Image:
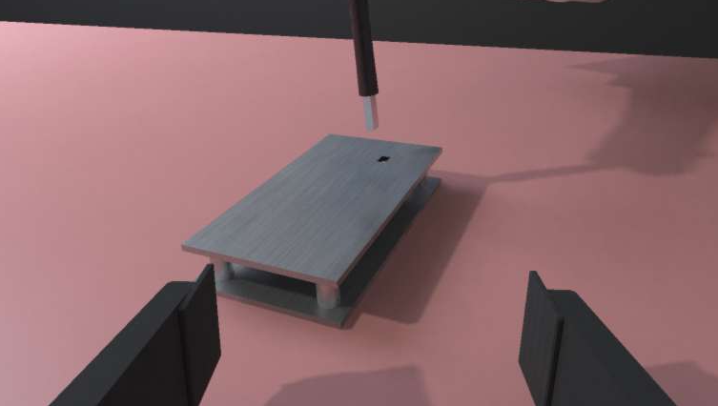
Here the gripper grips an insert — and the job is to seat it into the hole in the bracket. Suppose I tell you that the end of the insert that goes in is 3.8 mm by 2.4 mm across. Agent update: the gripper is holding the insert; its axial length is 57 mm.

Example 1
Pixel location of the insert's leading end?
(372, 128)
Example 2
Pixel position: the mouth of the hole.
(383, 159)
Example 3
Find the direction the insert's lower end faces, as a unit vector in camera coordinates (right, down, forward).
[0.11, 0.91, 0.40]
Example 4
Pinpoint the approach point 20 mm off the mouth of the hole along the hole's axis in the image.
(381, 93)
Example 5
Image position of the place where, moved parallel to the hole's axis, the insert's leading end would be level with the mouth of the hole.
(373, 156)
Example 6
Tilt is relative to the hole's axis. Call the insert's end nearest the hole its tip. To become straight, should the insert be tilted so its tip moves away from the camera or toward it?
It should be tilted so its tip moves away from the camera.
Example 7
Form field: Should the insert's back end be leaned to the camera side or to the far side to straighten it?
The back end should be leaned 2° to the camera side.
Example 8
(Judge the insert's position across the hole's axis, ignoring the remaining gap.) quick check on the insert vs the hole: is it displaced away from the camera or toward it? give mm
away from the camera, 2.3 mm
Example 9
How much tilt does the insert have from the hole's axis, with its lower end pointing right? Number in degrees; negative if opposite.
4
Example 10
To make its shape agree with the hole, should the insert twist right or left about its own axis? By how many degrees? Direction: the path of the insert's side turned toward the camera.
Unclear from this view: somewhere between 25 degrees left and 12 degrees right. I'd look again from closer, or from another side.
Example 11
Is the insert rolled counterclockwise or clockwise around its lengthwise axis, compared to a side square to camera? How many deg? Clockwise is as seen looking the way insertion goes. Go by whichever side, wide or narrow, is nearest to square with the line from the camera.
Unclear from this view: probably between 37 degrees clockwise and 0 degrees. I'd look again from closer, or from another side.
